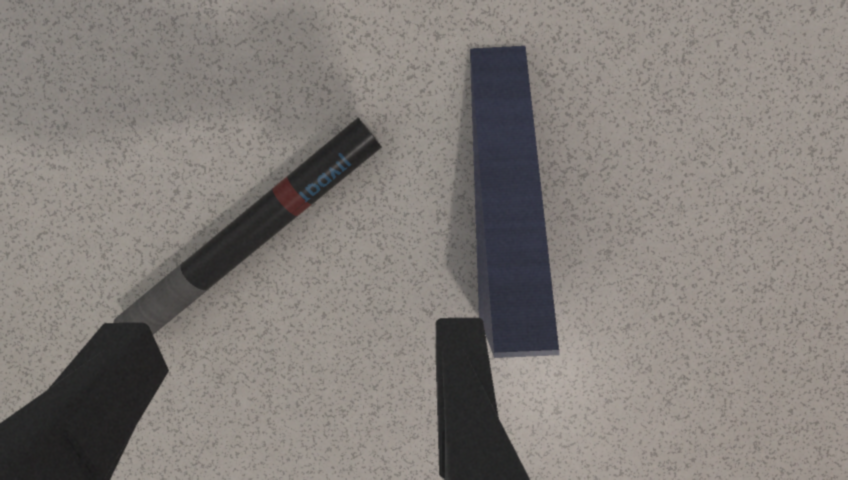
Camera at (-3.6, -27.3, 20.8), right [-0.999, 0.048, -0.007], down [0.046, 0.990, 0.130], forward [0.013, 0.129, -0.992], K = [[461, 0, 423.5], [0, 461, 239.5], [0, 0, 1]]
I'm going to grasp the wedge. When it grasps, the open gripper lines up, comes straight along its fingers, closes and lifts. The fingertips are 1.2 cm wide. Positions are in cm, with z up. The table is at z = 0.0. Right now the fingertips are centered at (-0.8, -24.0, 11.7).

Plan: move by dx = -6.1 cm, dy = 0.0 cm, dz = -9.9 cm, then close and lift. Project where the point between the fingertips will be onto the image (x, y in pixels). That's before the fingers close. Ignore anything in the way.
(508, 255)

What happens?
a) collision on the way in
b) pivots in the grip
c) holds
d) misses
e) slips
c
